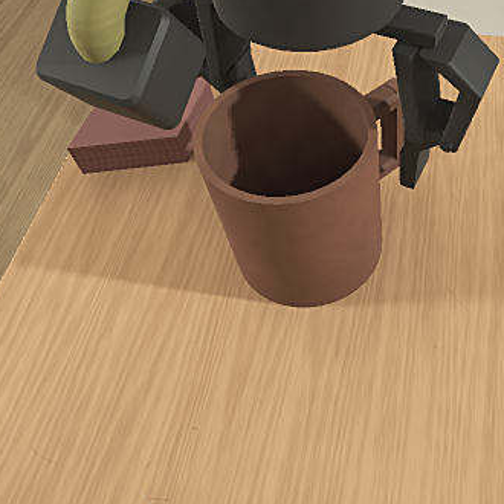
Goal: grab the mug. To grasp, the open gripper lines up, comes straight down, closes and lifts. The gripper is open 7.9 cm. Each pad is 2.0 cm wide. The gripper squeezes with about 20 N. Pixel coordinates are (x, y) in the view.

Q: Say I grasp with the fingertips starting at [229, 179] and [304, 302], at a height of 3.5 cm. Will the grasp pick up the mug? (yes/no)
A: no
